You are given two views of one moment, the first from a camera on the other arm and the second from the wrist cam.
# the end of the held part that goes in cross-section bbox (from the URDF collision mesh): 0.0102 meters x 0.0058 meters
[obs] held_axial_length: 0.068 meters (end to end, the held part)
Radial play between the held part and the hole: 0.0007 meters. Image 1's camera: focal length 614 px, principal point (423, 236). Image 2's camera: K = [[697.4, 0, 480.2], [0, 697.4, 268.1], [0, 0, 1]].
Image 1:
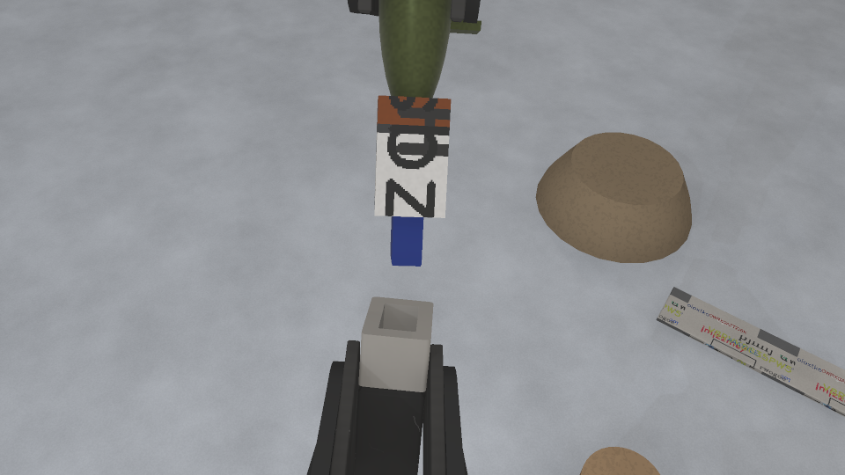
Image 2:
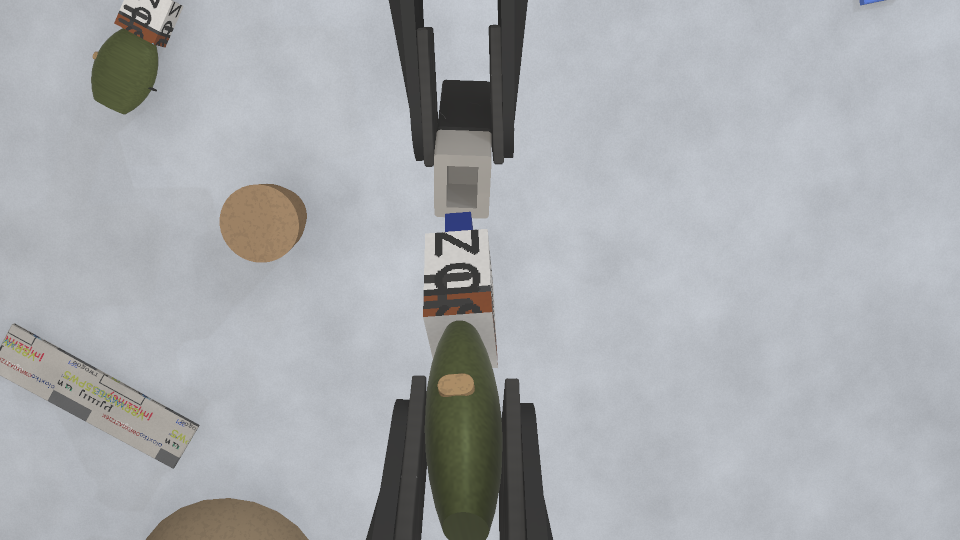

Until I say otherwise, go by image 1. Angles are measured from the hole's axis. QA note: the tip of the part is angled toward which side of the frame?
Right
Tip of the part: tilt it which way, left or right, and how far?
2.3° to the left
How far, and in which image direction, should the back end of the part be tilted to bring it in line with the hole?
2.3° to the right
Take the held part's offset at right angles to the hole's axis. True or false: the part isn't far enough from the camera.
False
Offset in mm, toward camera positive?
-3.7 mm
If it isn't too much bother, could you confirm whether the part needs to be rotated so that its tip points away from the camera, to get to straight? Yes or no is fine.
Yes
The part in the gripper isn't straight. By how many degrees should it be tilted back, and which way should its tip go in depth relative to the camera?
9.1°, tip away from the camera
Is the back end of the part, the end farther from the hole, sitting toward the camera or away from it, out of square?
Away from it
